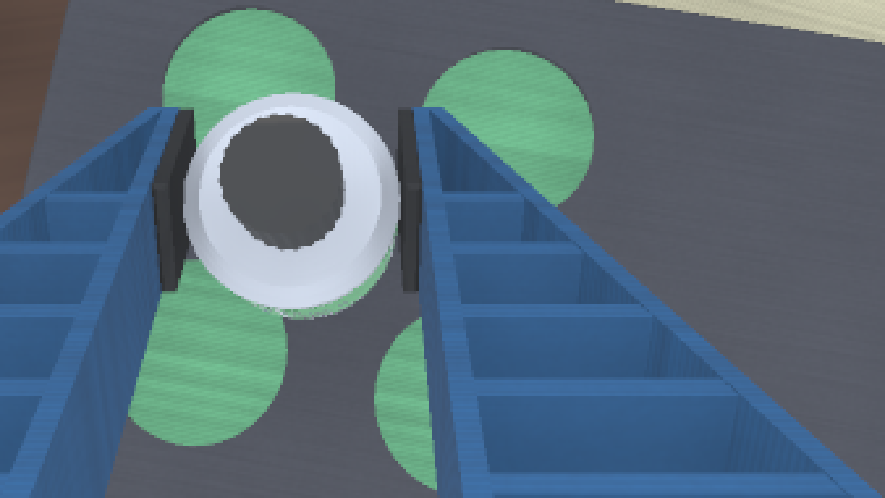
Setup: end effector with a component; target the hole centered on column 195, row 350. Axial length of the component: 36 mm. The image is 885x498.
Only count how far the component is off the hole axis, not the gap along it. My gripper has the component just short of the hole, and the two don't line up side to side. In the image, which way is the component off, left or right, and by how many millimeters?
Right, 15 mm
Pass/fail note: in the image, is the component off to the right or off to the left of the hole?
Off to the right
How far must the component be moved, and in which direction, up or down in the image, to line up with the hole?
15 mm down
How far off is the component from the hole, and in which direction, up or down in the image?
15 mm up
